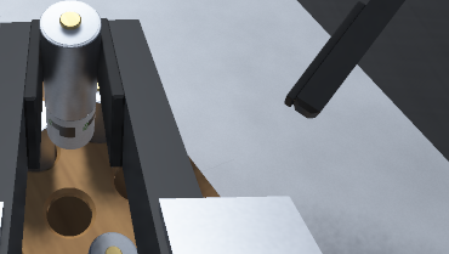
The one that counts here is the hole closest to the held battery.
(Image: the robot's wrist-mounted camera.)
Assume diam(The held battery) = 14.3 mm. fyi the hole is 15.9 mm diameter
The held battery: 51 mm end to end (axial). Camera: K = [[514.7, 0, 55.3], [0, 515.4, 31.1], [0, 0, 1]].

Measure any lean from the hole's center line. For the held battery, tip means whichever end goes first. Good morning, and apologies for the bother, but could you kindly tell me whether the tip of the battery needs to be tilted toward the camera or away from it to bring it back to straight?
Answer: Toward
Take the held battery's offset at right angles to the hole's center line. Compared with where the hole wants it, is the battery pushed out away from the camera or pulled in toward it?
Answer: Pushed out
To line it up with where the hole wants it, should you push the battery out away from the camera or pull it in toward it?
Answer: Pull in
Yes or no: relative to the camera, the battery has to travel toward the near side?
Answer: Yes
